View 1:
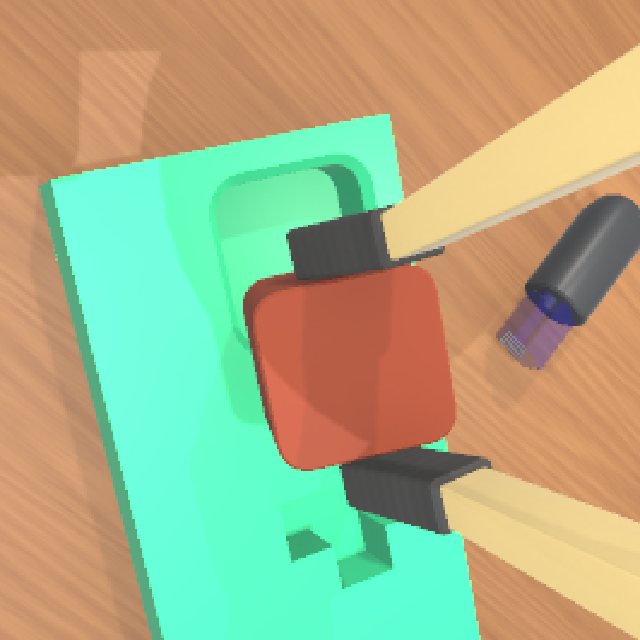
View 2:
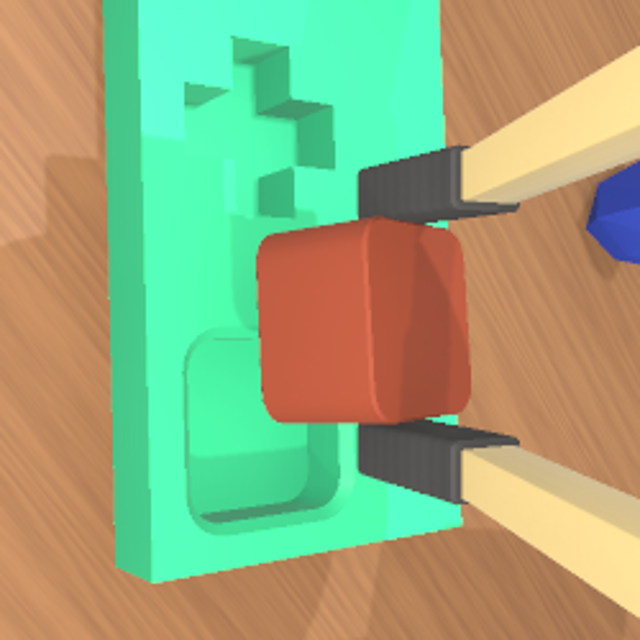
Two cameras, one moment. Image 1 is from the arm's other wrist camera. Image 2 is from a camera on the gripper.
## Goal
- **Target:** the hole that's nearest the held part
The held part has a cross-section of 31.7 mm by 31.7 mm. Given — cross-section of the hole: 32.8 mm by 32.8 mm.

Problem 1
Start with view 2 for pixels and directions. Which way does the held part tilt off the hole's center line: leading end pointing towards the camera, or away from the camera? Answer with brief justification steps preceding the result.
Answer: If it were straight, the held part would be seen about 36° from end-on
It's seen about 53° from end-on
Its back end leans 53 - 36 = 17° away from the camera, so its leading end points towards the camera
Answer: Towards
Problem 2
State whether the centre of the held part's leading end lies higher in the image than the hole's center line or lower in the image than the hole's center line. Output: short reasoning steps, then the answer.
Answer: Leading end at (314, 328), hole at (273, 426)
Gap along the axis ≈ 10.4 mm
Pushed straight in, it lands at (281, 330)
Its miss has a component of 96.0 px up in the image
Scale that way ≈ 5.45 px/mm
Offset = 96.0 / 5.45 = 17.6 mm
Answer: Higher
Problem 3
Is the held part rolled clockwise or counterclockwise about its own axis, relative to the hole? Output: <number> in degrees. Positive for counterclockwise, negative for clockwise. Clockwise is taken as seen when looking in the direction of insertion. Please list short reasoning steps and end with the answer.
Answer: Across its leading end, its midline runs from (310, 241) to (319, 415)
Matched to the hole, that would run from (310, 241) to (319, 415)
So it's rolled about 0°
Answer: 0
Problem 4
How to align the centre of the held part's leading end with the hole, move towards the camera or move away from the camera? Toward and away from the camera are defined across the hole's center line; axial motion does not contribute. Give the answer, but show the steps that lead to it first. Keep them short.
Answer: View 2: leading end at (314, 328), hole at (273, 426)
View 1: leading end at (333, 346), hole at (304, 254)
Let g be the gap along the axis, d the offset away from view 2's camera, and s the offset downward in view 2
s ≈ -17.6 mm
In view 2 it looks 5.7 mm out along the axis: 0.55 g + 0.83 d + 0.08 s = 5.7
In view 1 it looks 5.5 mm out along the axis: 0.43 g - 0.89 d - 0.15 s = 5.5
Solving: g = 10.3 mm, d = 1.8 mm
Answer: Towards
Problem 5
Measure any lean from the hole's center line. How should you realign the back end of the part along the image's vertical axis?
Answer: Tilt it down
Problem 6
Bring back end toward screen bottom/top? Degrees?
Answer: Toward screen bottom, 2°
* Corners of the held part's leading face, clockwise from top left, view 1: (240, 285), (396, 251), (422, 403), (271, 437)
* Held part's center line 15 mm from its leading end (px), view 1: (348, 361)
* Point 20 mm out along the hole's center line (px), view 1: (352, 253)
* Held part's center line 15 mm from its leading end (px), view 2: (387, 322)
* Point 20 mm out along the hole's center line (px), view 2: (340, 432)
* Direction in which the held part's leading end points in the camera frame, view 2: [-0.77, 0.08, 0.63]
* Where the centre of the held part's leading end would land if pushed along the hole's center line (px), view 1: (310, 341)
